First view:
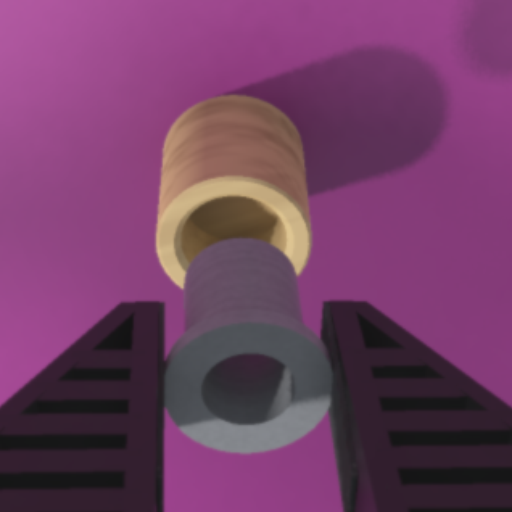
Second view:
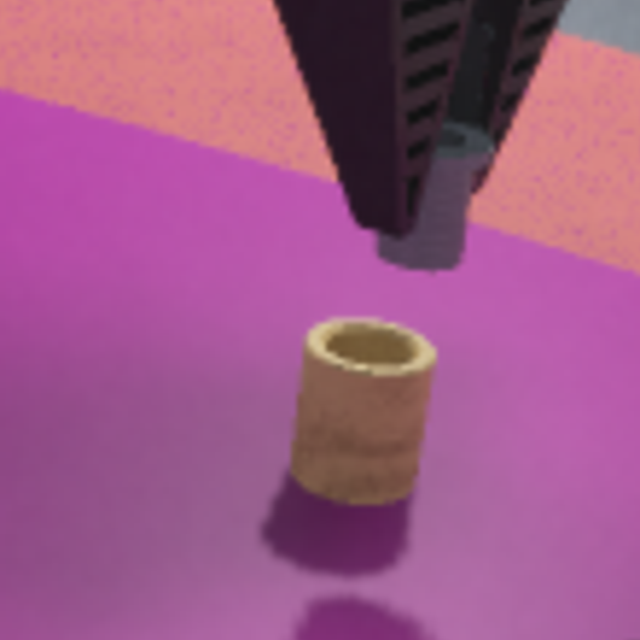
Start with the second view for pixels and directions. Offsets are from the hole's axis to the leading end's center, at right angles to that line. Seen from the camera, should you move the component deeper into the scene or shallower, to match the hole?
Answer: Deeper
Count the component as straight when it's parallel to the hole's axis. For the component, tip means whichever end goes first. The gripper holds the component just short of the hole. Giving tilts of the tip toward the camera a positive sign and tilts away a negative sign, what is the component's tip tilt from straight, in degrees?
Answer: -2°
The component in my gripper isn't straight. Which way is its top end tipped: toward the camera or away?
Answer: Toward the camera.
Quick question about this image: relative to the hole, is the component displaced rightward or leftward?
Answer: It's displaced rightward.
